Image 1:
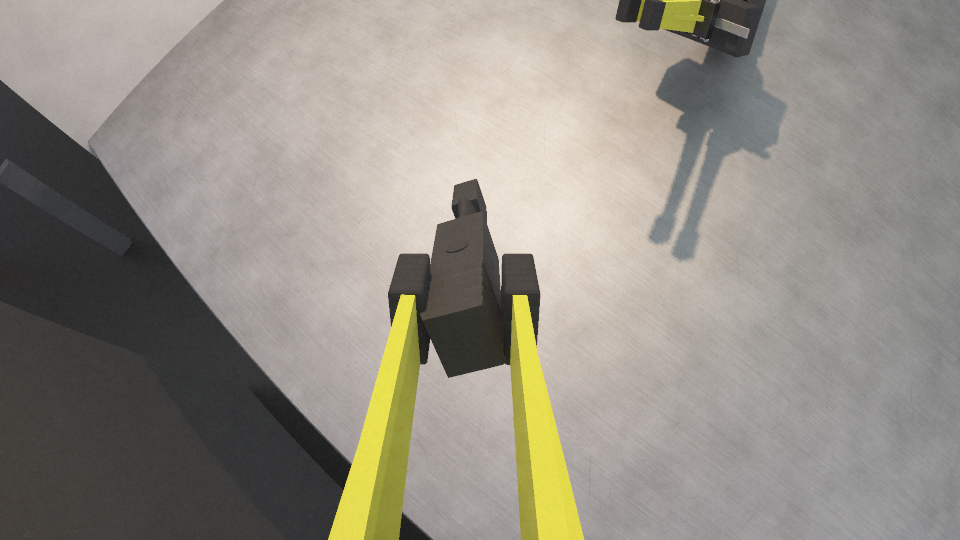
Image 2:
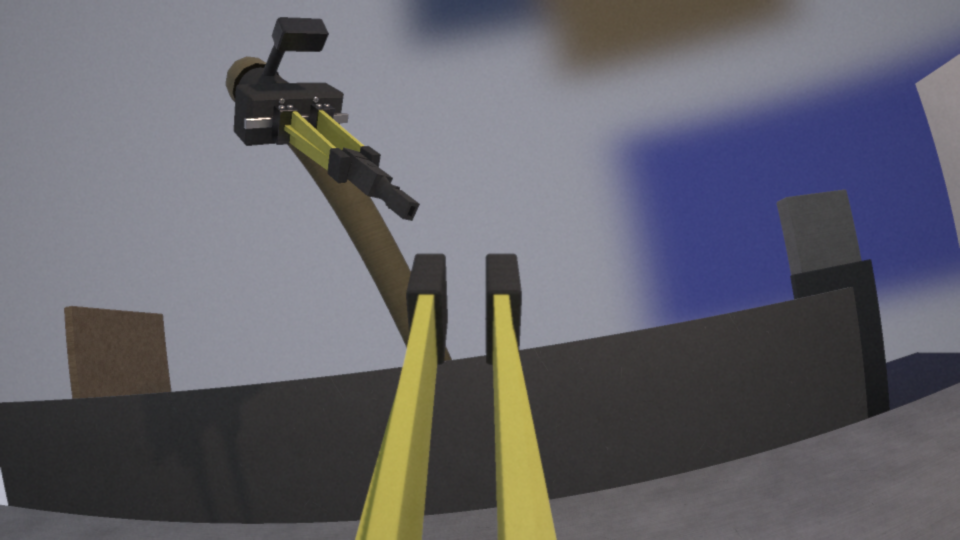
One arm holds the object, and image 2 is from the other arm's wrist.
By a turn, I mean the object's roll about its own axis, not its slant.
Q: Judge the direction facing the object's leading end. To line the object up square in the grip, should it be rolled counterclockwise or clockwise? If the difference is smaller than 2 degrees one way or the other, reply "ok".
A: Counterclockwise
